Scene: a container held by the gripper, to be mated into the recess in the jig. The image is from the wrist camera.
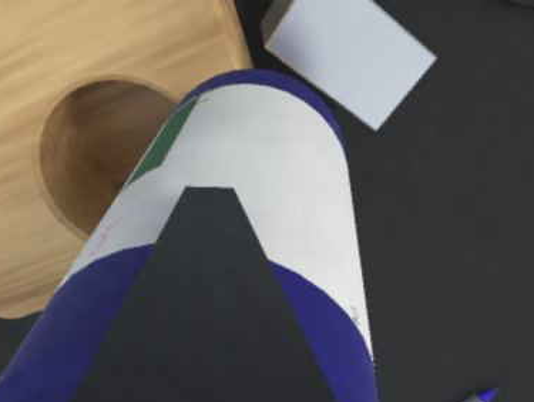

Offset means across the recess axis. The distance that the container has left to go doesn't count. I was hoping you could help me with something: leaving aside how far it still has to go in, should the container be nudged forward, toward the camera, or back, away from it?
back
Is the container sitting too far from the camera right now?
No
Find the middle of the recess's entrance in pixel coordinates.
(125, 177)
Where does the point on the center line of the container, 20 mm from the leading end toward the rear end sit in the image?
(243, 202)
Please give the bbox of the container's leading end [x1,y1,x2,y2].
[168, 76, 337, 243]
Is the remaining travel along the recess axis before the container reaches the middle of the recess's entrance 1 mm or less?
no
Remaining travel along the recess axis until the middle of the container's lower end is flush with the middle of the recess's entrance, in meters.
0.0186 m
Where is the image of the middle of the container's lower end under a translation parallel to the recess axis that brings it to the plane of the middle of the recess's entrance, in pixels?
(249, 144)
